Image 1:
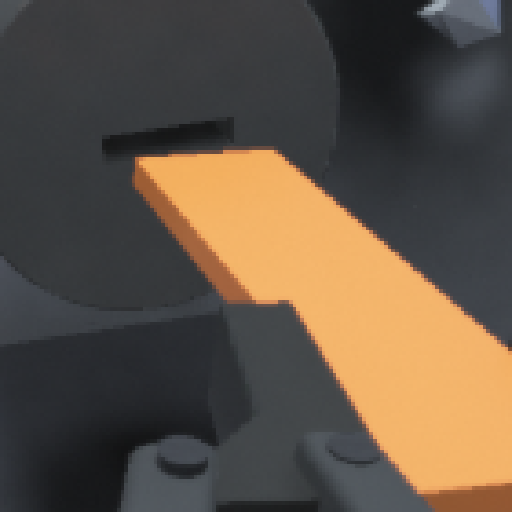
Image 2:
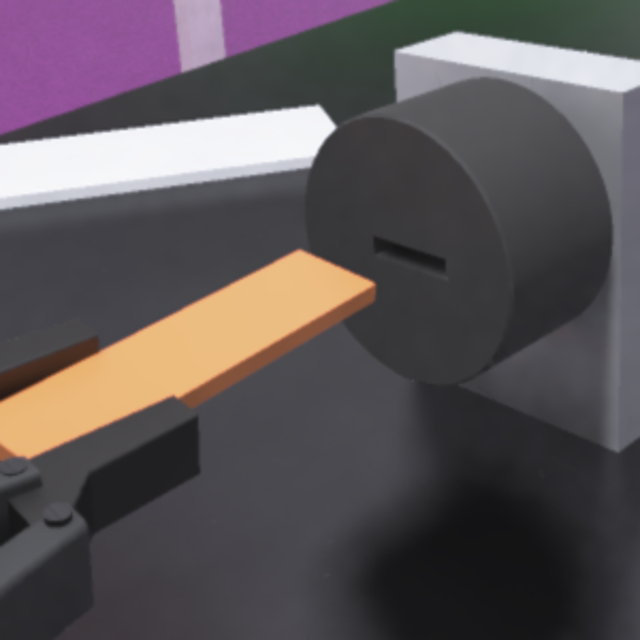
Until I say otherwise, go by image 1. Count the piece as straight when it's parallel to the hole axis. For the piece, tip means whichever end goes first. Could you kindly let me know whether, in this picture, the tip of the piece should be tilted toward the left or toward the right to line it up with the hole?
The tip should be tilted toward the right.

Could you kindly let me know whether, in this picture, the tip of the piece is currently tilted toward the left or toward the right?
The tip is tilted toward the left.

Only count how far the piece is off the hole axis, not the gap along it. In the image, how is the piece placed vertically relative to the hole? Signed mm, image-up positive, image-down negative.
+4.1 mm

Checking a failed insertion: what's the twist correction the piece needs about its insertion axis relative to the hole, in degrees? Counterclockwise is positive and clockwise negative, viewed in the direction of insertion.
7°
